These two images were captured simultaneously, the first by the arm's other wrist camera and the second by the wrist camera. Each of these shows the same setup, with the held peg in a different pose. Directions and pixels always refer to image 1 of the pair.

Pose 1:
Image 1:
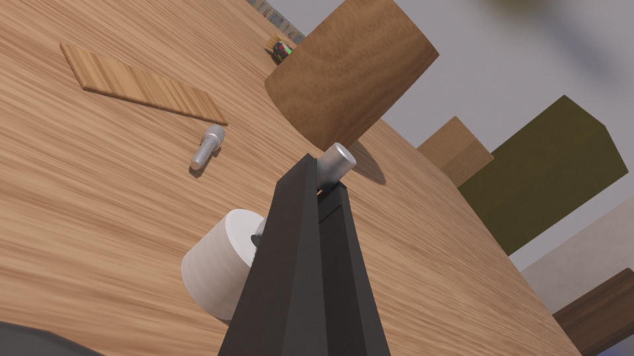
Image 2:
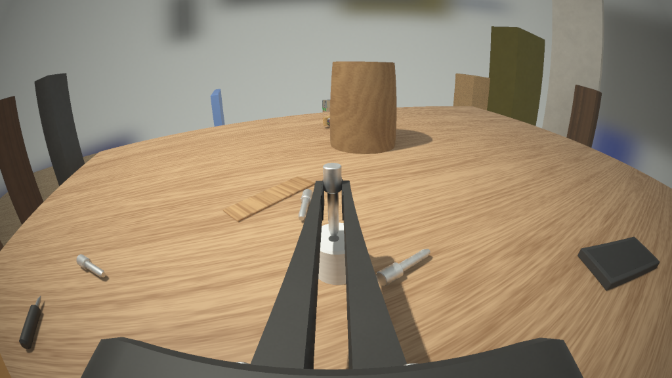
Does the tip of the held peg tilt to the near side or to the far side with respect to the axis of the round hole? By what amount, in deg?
near side, 3 deg
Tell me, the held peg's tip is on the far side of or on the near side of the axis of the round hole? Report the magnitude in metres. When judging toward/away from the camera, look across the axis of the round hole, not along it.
far side, 0.0036 m

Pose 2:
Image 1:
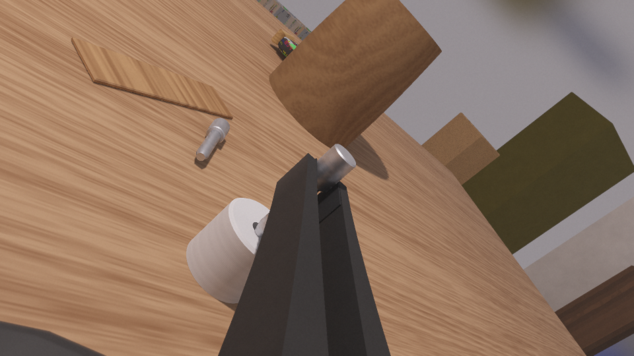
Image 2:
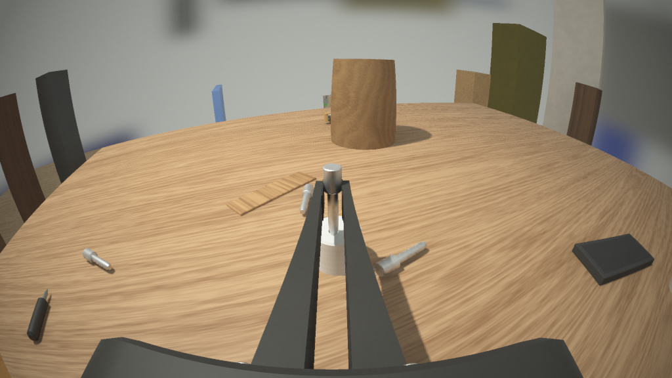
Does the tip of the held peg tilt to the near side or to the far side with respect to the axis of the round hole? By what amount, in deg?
0 deg
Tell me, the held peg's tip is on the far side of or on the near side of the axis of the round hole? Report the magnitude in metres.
near side, 0.0026 m

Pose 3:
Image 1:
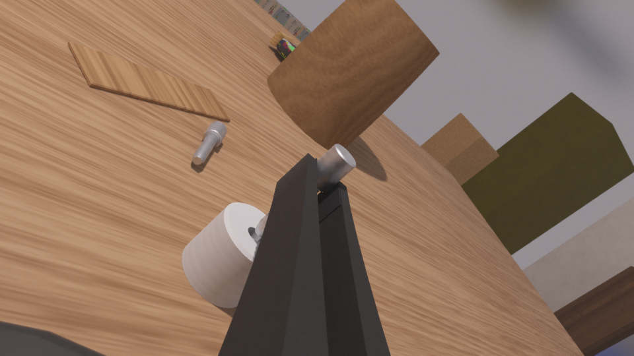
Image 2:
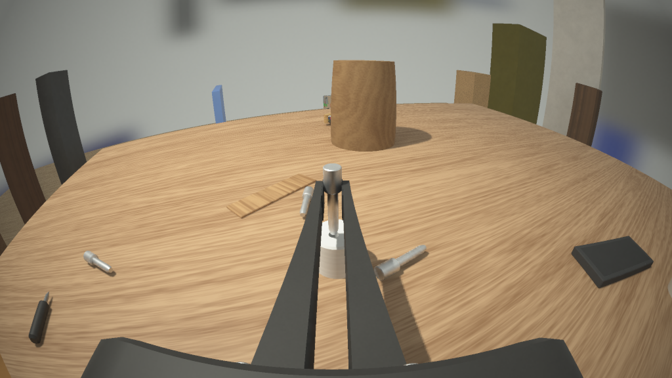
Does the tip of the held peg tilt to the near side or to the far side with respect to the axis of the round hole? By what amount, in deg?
0 deg
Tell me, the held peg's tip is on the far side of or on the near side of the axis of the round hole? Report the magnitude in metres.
near side, 0.0020 m

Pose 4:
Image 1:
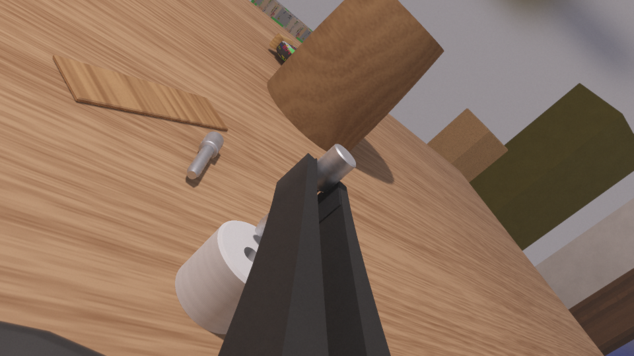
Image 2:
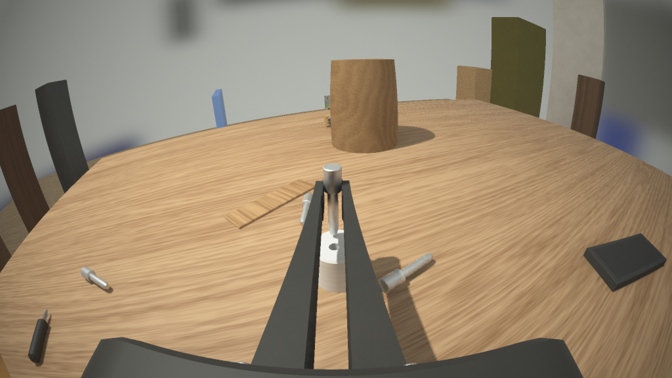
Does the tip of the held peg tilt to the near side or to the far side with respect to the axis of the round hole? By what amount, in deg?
near side, 1 deg
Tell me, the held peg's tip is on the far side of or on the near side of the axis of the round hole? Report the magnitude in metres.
far side, 0.0098 m

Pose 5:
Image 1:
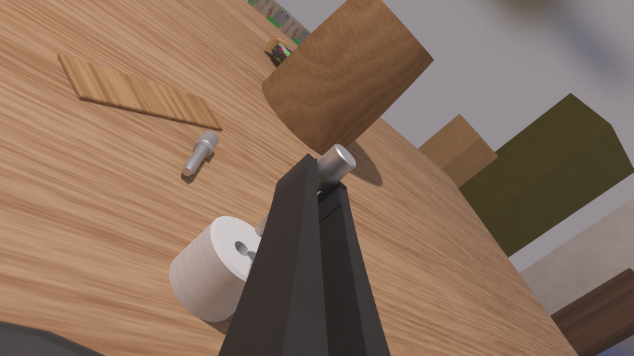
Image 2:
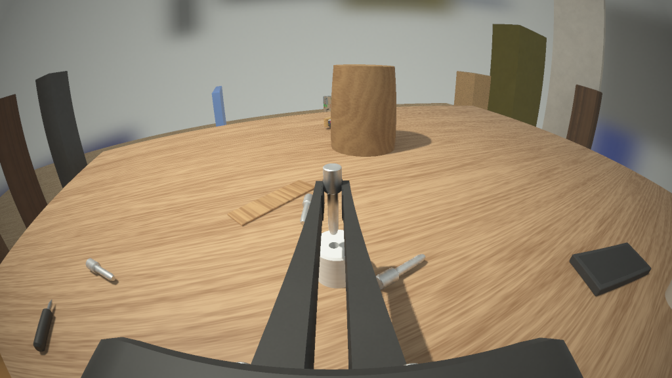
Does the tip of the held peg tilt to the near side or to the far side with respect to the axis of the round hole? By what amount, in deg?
0 deg
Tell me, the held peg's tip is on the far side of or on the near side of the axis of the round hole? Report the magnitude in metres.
0.0000 m

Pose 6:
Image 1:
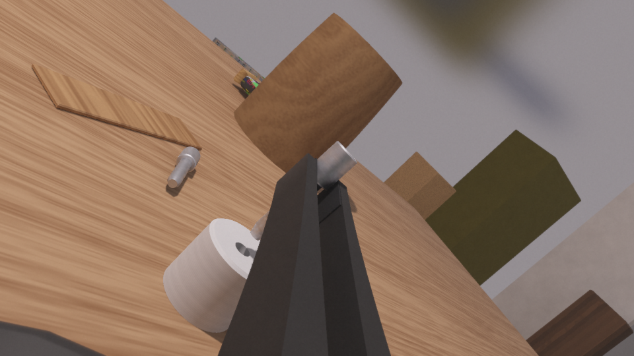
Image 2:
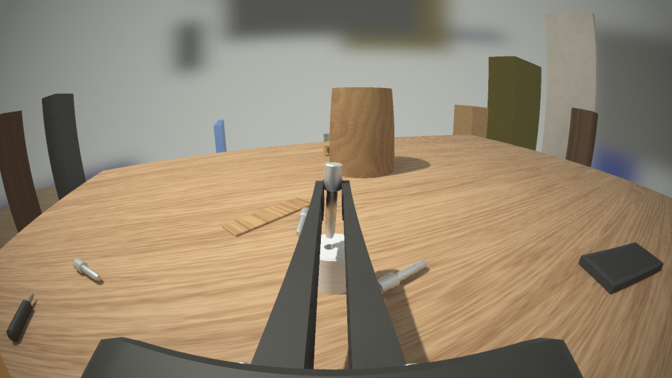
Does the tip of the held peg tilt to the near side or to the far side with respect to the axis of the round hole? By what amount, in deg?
near side, 5 deg
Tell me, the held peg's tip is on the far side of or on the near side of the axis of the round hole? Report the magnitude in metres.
far side, 0.0016 m
